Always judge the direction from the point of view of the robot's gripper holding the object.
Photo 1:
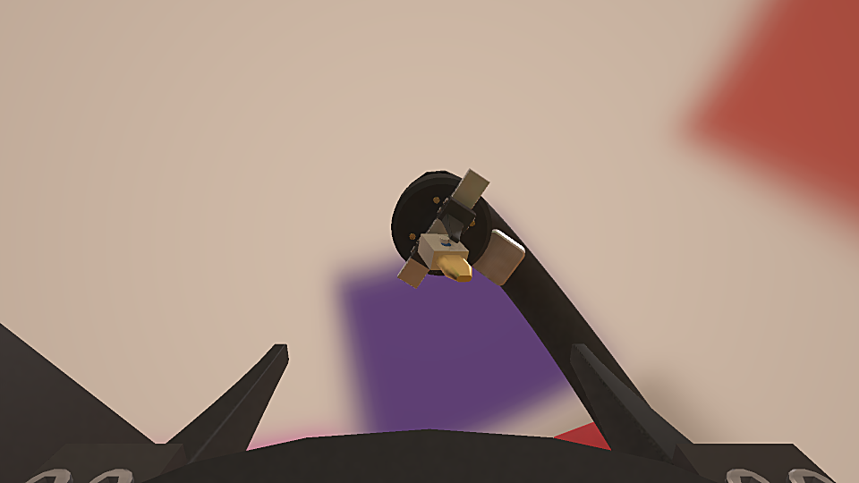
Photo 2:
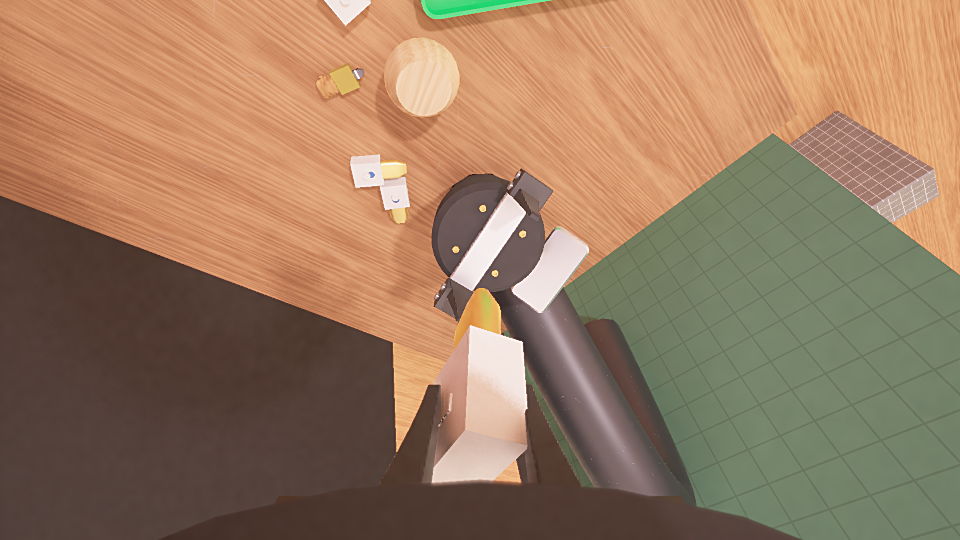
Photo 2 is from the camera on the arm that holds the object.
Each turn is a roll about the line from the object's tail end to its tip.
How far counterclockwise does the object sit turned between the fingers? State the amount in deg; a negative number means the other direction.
-24.2
